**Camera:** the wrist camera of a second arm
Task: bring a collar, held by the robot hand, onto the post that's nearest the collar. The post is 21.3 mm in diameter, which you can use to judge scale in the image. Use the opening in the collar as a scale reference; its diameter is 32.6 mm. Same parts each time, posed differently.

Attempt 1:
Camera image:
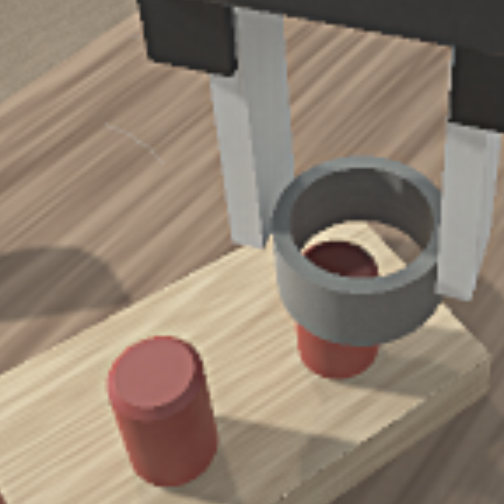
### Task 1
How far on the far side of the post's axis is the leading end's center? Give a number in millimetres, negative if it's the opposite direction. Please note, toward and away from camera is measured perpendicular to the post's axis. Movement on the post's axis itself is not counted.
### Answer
-2.6
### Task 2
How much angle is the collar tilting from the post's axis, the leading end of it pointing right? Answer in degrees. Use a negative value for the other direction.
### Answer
-0.7

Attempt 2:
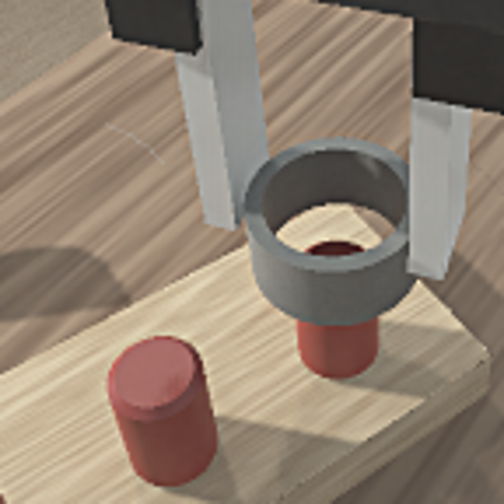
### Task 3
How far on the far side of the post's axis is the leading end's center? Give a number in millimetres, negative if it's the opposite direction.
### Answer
-0.3
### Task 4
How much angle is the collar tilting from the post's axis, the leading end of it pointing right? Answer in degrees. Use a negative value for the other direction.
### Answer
0.2

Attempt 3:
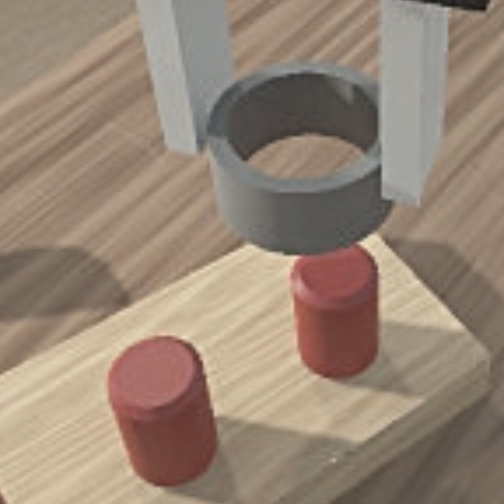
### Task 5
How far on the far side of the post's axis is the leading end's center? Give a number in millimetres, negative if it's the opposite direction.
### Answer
1.6
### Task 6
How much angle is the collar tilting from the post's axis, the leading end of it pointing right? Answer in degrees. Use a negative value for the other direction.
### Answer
0.0

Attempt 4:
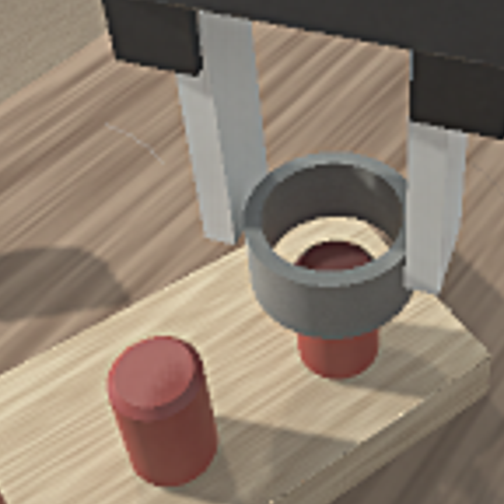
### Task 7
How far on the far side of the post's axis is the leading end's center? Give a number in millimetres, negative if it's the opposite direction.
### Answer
0.0
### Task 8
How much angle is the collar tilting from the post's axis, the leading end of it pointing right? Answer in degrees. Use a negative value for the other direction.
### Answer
0.0

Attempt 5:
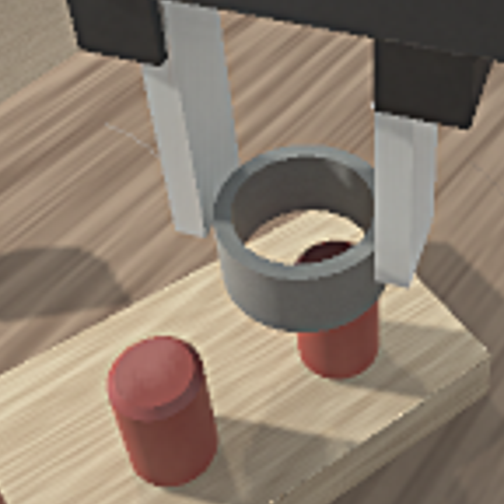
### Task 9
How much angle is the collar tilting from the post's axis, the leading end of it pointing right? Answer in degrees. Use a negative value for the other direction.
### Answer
0.0

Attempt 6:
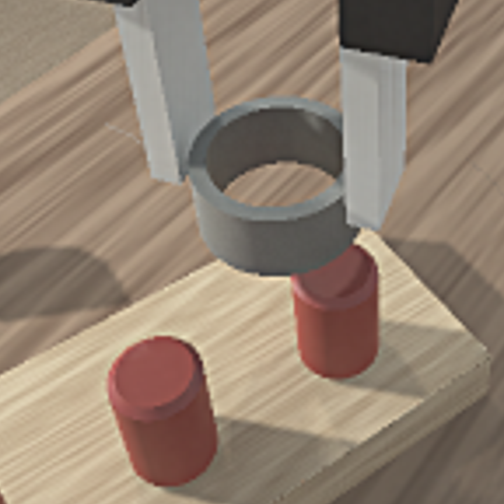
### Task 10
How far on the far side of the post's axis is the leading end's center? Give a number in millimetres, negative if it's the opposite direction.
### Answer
11.7
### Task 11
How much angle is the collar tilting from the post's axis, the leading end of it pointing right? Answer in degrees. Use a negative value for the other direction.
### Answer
0.0

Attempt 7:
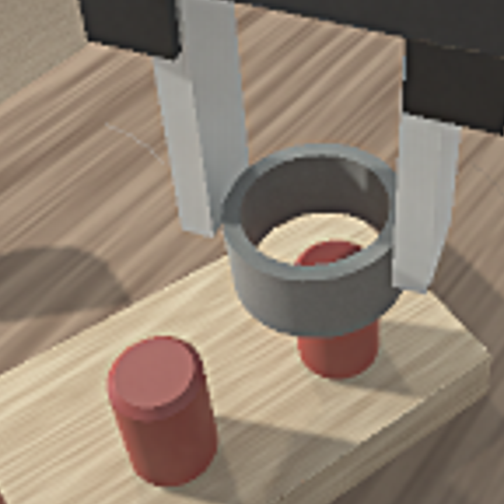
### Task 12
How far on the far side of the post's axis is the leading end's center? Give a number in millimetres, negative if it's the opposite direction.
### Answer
-6.5
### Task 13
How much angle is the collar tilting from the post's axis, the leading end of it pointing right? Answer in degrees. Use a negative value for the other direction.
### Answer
1.8
